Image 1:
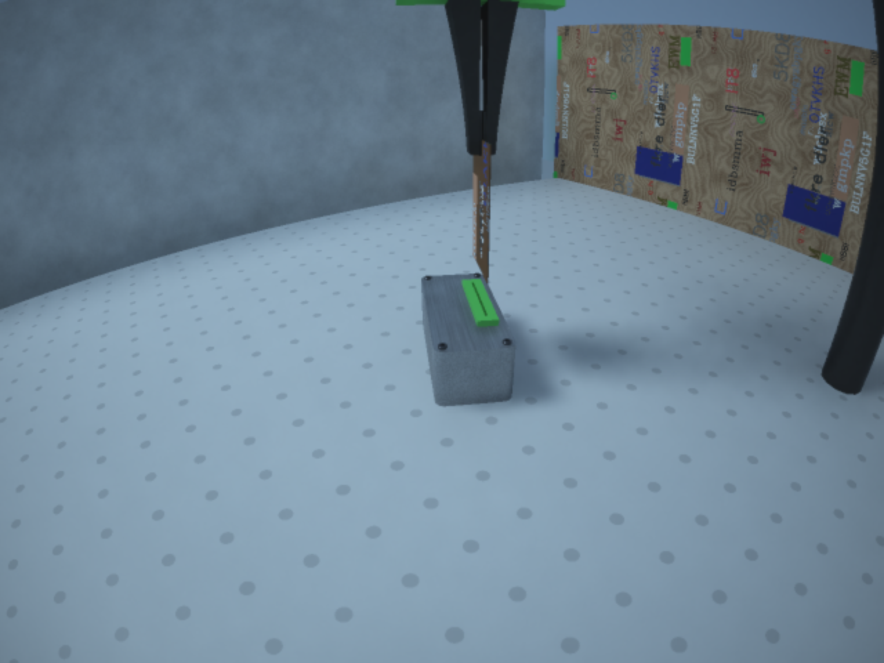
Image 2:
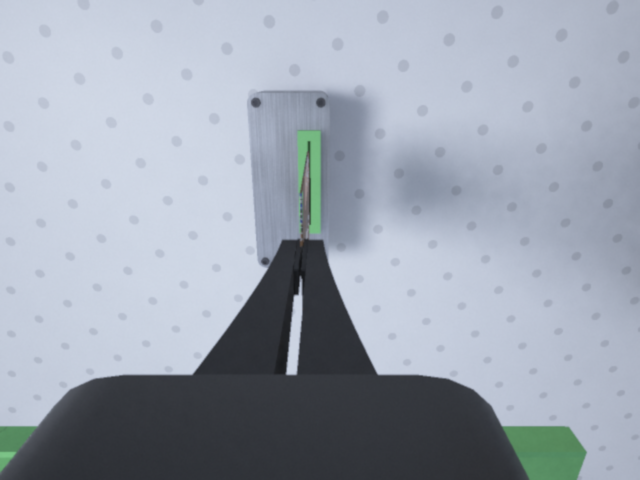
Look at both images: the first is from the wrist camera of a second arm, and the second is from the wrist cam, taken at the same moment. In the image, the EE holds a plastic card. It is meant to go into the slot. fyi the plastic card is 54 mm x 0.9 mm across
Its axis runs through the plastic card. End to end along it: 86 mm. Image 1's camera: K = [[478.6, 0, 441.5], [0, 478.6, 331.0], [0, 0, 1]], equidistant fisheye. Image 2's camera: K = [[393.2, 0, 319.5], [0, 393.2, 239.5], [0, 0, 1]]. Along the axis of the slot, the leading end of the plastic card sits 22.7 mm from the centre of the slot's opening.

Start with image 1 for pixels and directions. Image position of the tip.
(479, 268)
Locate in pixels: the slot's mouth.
(479, 297)
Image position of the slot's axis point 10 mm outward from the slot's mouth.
(479, 284)
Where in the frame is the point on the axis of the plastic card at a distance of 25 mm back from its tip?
(480, 232)
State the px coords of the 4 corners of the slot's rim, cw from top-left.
(471, 282), (473, 282), (487, 315), (485, 315)
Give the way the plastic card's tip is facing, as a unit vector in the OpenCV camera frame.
[0.02, 0.87, 0.49]
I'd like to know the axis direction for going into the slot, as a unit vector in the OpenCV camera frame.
[0.02, 0.87, 0.49]
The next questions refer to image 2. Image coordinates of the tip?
(308, 197)
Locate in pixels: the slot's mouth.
(309, 184)
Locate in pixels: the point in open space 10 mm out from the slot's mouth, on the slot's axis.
(309, 189)
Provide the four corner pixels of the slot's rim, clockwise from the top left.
(307, 142), (310, 142), (311, 224), (308, 224)
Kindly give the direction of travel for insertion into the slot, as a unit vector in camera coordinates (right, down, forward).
[0.00, -0.39, 0.92]
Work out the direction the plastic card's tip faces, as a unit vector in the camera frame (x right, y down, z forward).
[0.00, -0.39, 0.92]
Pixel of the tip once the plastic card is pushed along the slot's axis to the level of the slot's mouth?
(309, 187)
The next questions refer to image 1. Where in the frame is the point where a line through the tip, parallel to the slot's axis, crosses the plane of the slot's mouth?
(479, 298)
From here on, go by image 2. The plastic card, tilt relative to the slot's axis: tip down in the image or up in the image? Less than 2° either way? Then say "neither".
neither
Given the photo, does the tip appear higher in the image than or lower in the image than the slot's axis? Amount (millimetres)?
2 mm lower
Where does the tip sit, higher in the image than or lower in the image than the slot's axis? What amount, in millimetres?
2 mm lower
